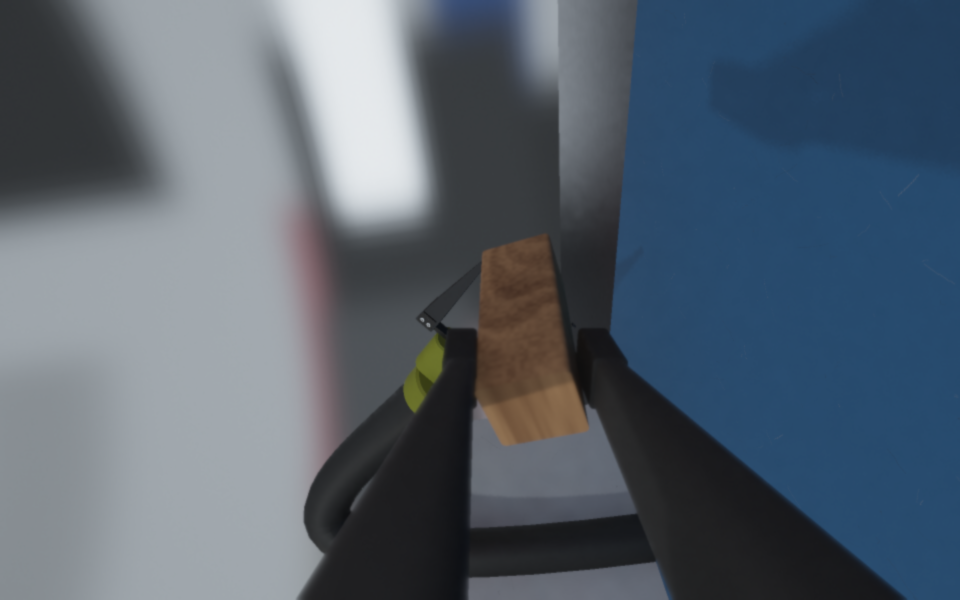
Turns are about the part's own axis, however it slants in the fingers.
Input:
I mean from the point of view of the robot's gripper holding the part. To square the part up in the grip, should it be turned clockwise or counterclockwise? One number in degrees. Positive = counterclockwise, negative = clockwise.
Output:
-19.5
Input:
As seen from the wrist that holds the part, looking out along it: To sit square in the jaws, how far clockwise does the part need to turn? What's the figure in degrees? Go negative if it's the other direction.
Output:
+19.5
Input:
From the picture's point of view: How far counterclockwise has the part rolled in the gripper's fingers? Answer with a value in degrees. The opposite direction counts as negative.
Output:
+19.5
